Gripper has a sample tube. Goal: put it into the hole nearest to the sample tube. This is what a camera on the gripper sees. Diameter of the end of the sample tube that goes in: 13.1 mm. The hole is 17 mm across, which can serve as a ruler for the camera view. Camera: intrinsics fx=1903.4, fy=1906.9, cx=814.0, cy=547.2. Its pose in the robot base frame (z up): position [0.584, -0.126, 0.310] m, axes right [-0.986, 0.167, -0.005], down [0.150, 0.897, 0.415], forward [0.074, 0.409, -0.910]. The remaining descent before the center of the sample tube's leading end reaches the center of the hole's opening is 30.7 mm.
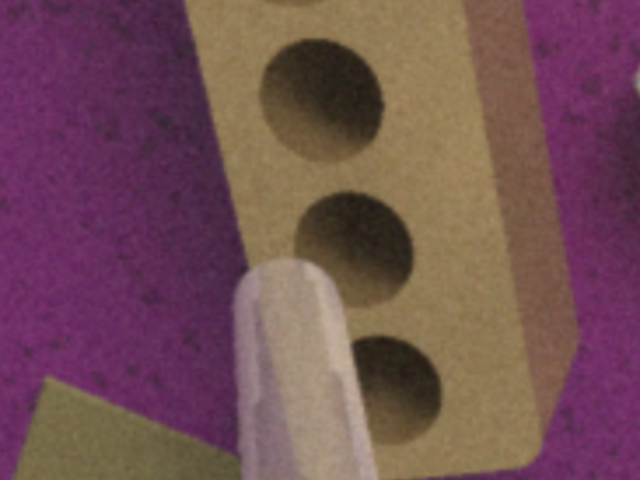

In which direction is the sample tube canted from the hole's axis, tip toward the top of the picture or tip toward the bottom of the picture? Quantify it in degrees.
1° up
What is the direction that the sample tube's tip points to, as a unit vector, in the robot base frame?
[0.28, -0.07, -0.96]
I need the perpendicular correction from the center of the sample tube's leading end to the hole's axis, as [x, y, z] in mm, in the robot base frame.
[-1.2, 1.6, 0.0]
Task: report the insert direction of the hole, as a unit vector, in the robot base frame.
[0.00, 0.00, -1.00]
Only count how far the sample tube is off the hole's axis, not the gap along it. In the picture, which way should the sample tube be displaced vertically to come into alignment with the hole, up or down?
Down
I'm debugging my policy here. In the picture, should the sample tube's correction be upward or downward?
Downward
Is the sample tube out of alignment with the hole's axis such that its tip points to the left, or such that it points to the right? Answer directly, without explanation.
left
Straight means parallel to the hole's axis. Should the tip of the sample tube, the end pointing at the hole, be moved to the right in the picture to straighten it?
Yes
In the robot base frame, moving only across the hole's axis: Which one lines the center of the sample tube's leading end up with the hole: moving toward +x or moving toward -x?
-x
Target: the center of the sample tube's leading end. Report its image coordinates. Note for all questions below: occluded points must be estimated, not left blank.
(287,306)
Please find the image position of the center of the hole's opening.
(354,250)
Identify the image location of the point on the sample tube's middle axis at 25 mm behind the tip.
(296,372)
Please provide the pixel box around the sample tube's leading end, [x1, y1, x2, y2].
[238, 261, 335, 350]
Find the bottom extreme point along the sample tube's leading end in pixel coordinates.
(292,350)
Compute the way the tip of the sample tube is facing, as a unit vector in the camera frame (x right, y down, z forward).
[-0.28, -0.42, 0.87]
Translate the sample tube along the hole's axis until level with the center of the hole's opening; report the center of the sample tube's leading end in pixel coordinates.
(343,240)
